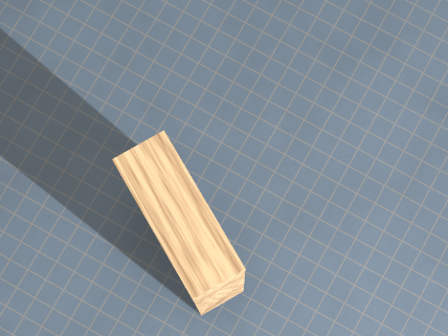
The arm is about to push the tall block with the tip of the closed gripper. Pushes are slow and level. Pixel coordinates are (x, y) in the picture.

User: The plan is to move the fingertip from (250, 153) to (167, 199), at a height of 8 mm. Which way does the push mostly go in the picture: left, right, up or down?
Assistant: left

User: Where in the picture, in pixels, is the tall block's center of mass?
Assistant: (184, 231)

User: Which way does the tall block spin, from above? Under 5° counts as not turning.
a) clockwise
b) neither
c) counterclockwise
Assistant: c
